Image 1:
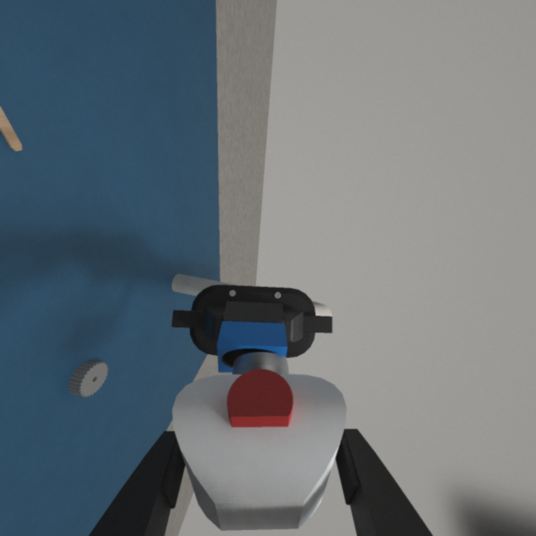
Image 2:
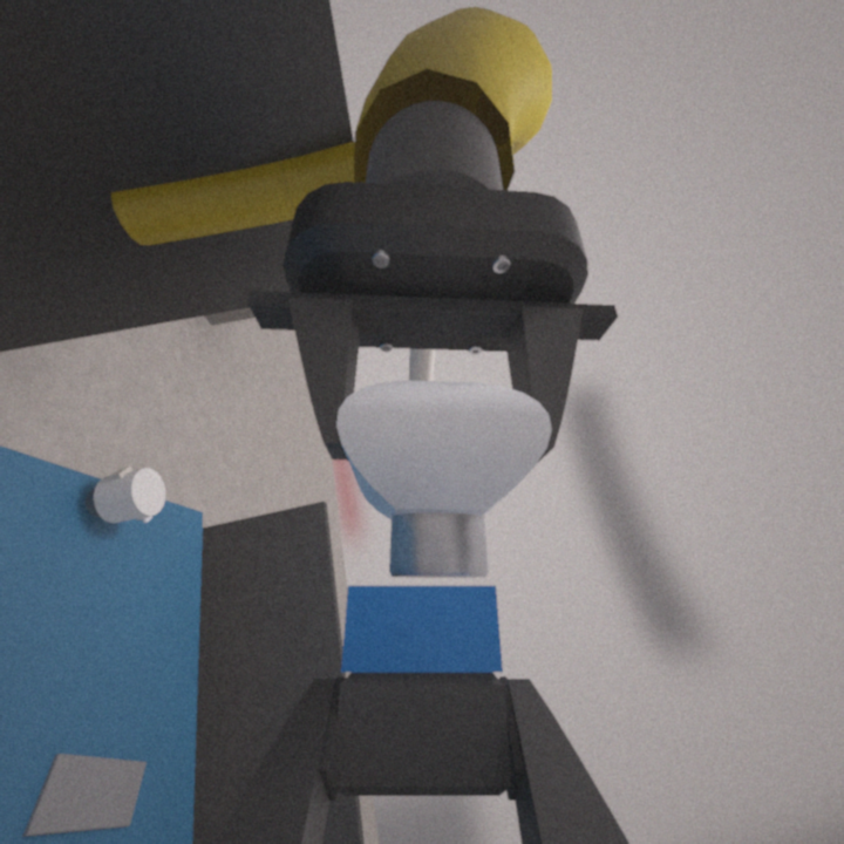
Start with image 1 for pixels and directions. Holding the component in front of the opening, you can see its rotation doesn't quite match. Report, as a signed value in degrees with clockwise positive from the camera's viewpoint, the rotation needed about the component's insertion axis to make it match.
+3 degrees
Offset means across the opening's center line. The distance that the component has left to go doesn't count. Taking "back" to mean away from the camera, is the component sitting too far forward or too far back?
too far forward
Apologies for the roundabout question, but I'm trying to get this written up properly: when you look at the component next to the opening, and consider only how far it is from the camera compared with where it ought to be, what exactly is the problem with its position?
It's too close to the camera
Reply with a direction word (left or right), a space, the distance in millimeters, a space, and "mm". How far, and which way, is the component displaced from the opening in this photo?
right 4.1 mm
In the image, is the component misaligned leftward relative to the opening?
No
